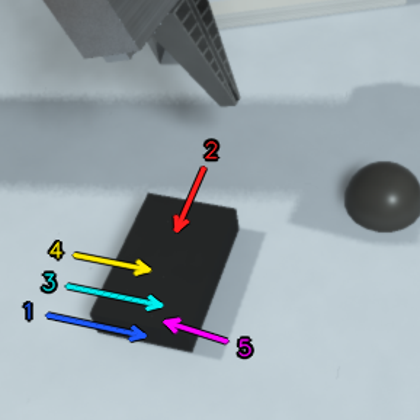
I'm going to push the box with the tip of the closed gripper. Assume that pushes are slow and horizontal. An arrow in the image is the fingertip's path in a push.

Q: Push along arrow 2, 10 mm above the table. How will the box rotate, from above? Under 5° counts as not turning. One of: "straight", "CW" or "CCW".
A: straight
